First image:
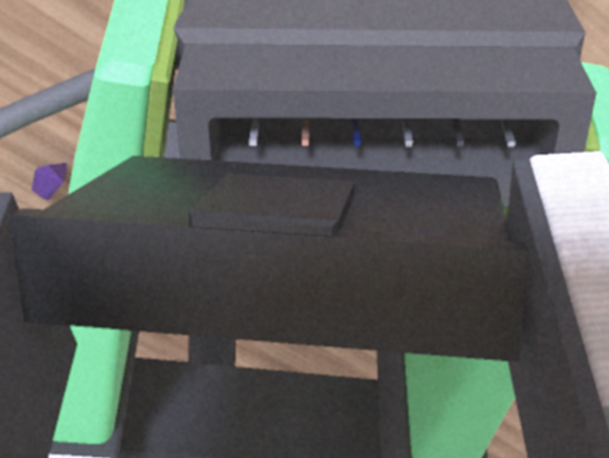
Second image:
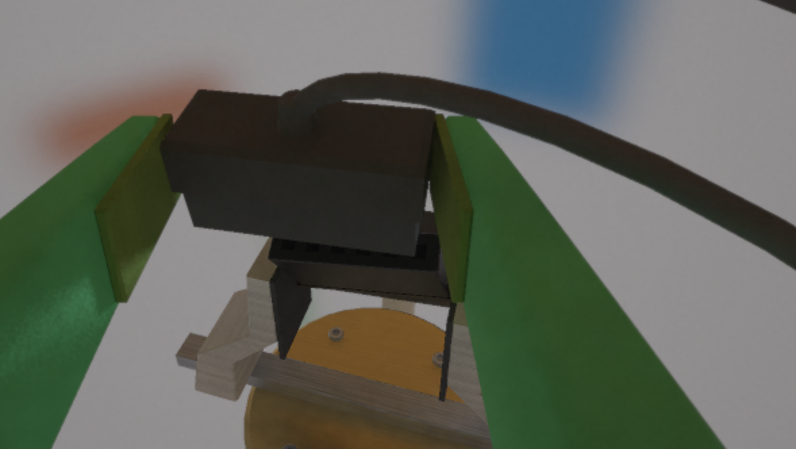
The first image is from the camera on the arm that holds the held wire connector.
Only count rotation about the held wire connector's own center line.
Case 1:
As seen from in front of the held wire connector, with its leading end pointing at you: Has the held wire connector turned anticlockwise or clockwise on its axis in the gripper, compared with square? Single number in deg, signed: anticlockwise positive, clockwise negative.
6

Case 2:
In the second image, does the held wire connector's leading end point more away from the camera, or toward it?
toward

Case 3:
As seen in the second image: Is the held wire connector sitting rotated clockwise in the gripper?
no

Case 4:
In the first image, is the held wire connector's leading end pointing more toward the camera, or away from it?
away
